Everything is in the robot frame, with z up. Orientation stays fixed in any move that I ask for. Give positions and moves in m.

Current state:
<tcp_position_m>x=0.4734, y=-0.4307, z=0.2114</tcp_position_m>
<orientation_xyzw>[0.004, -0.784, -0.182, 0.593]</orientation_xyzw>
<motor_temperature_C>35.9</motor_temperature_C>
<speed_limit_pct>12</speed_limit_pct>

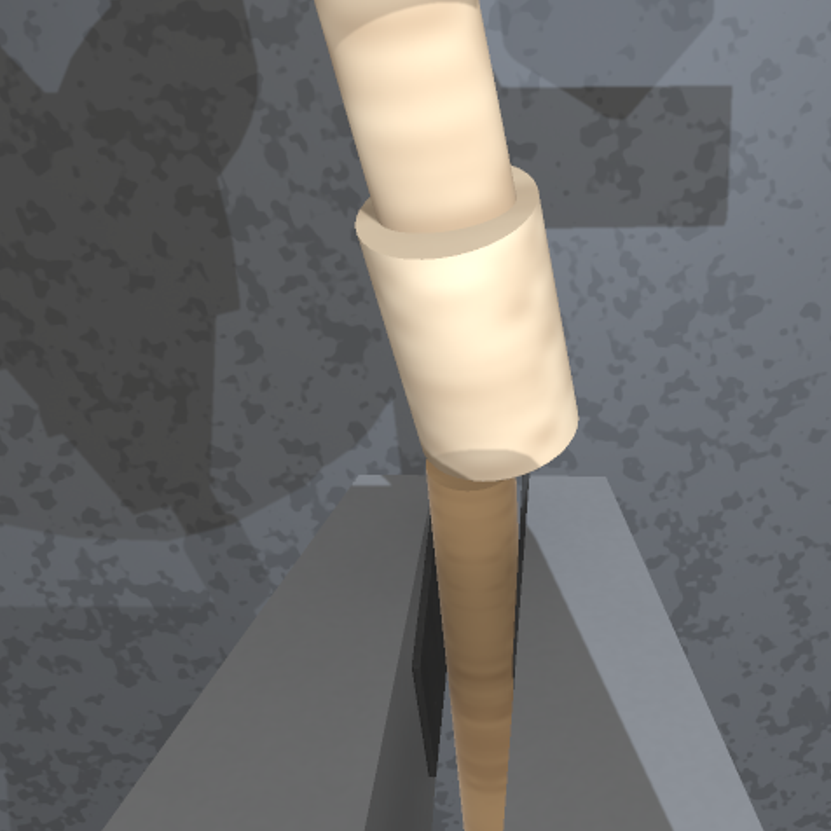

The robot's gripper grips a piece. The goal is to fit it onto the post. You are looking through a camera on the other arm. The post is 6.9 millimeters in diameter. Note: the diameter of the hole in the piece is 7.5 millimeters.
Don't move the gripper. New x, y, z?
x=0.4734, y=-0.4307, z=0.2114
